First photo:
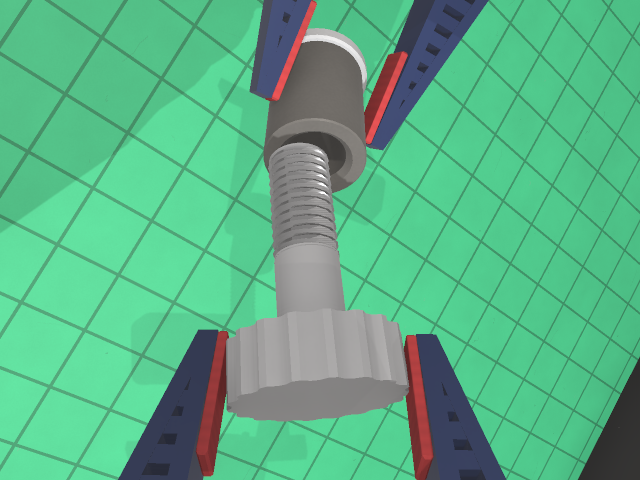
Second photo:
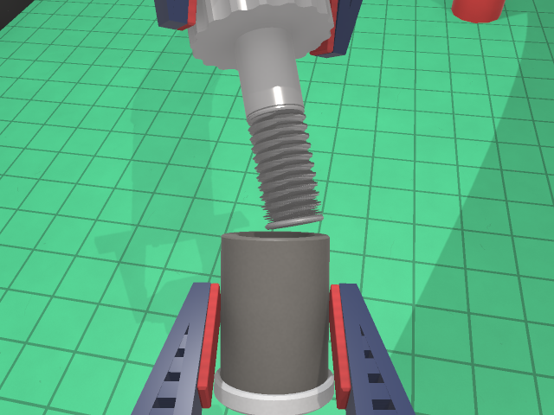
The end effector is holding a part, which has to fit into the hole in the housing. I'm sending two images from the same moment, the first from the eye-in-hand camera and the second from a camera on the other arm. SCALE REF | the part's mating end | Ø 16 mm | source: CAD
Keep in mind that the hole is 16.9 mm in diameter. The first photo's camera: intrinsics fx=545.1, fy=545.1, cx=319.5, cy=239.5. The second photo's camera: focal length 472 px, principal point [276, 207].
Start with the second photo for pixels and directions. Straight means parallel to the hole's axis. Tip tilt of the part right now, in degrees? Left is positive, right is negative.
-10°
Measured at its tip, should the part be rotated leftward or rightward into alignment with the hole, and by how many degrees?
Leftward, 10°
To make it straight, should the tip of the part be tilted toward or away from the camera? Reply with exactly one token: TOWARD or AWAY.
AWAY
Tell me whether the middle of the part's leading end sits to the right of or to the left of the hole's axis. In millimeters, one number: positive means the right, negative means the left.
5.0
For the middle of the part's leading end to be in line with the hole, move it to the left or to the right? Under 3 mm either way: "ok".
Left
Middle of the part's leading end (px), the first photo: [298, 160]
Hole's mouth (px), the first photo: [314, 160]
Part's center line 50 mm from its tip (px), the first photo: [314, 342]
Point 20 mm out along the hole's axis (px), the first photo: [313, 215]
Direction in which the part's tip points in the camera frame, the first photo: [-0.09, -0.87, 0.48]
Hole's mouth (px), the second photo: [275, 234]
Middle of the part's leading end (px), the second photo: [294, 224]
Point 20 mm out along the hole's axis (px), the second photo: [276, 157]
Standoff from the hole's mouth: 2.6 mm
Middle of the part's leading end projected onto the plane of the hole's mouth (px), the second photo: [294, 234]
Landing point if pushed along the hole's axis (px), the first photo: [298, 153]
